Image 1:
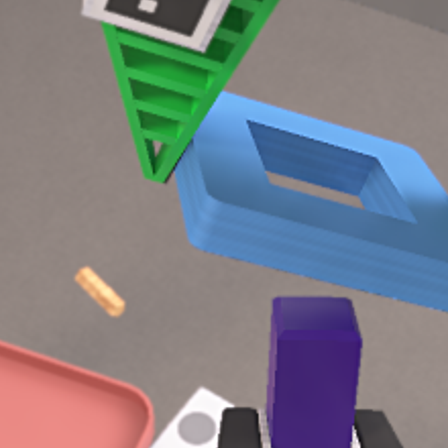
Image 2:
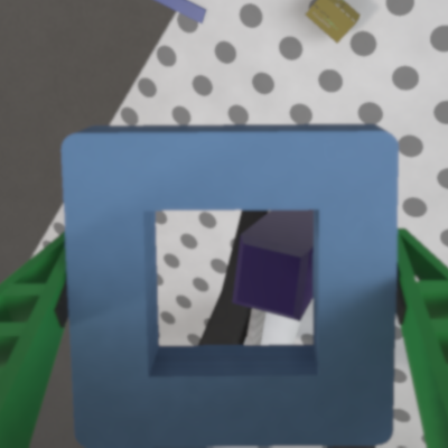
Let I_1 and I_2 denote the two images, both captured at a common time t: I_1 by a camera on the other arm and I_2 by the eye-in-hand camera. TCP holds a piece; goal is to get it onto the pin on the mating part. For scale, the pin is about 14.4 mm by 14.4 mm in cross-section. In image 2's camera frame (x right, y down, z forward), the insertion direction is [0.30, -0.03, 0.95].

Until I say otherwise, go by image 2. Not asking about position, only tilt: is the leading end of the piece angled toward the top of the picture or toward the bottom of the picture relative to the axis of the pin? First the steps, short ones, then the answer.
Leading end at [235, 270]
10 mm back along its center line: [231, 299]
If it were straight, that would be at [211, 293]
The difference has a component of 4.5 px toward the bottom of the picture
At about 6.65 px/mm, that's 4.5 / 6.65 = 0.7 mm
Its tail end leans asin(0.7 / 10) = 4° that way, so its leading end points toward the top of the picture
=> up
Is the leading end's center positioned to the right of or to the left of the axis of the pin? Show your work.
Leading end at [235, 270], pin at [268, 279]
Gap along the axis ≈ 16.1 mm
Pushed straight on, it lands at [264, 243]
Its miss has a component of 3.6 px to the left
Scale that way ≈ 4.85 px/mm
Offset = 3.6 / 4.85 = 0.7 mm
=> left
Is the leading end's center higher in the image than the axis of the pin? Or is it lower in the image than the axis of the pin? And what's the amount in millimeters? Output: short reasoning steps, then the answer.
Leading end at [235, 270], pin at [268, 279]
Gap along the axis ≈ 16.1 mm
Pushed straight on, it lands at [264, 243]
Its miss has a component of 36.0 px toward the top of the picture
Scale that way ≈ 5.01 px/mm
Offset = 36.0 / 5.01 = 7.2 mm
=> 7.2 mm higher
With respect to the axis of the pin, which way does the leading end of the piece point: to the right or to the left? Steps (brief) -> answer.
Leading end at [235, 270]
10 mm back along its center line: [231, 299]
If it were straight, that would be at [211, 293]
The difference has a component of 19.3 px to the right
At about 6.29 px/mm, that's 19.3 / 6.29 = 3.1 mm
Its tail end leans asin(3.1 / 10) = 18° that way, so its leading end points to the left
=> left
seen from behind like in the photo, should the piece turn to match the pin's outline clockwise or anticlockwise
clockwise
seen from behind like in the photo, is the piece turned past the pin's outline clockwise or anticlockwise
anticlockwise
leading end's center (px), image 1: [309, 211]
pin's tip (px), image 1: [316, 312]
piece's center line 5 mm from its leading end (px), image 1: [320, 186]
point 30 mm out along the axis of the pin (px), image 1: [329, 149]
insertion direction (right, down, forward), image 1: [-0.02, 0.88, 0.47]
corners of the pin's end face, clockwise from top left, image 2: [243, 243], [301, 257], [293, 316], [236, 300]
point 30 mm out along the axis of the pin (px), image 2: [204, 355]
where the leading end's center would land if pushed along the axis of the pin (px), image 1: [303, 293]
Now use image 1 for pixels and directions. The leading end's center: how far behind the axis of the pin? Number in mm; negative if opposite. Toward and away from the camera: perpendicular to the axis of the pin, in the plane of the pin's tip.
+6.7
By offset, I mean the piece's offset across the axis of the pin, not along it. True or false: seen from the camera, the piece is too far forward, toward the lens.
False
